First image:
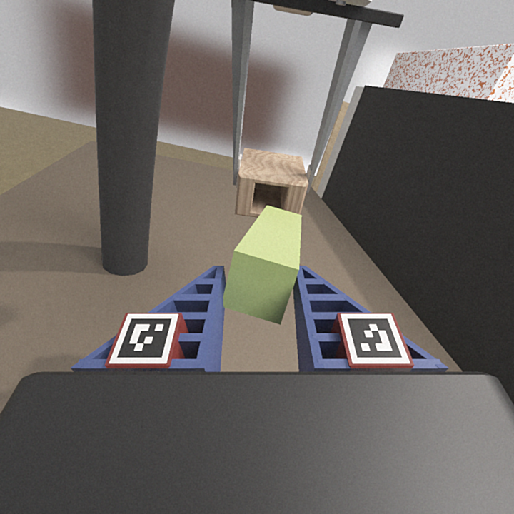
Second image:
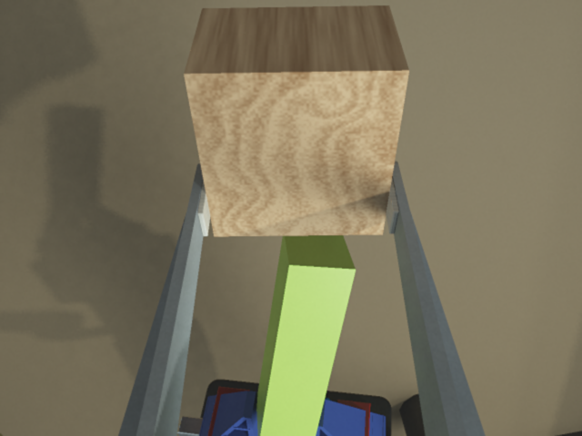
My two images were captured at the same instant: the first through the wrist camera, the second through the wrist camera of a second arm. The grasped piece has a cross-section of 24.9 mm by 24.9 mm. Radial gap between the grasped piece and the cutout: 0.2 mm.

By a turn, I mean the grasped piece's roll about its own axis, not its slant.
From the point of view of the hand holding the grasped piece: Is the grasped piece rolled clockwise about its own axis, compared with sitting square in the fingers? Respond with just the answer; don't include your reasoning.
Yes

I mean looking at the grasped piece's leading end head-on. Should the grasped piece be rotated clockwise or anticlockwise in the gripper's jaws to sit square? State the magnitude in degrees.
Clockwise, 14°

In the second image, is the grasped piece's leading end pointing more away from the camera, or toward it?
Toward

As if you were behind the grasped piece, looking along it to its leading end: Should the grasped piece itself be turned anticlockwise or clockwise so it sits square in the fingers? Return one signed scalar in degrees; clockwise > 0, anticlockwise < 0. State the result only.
-14

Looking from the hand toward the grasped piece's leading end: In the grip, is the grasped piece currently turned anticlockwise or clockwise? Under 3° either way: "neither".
Clockwise
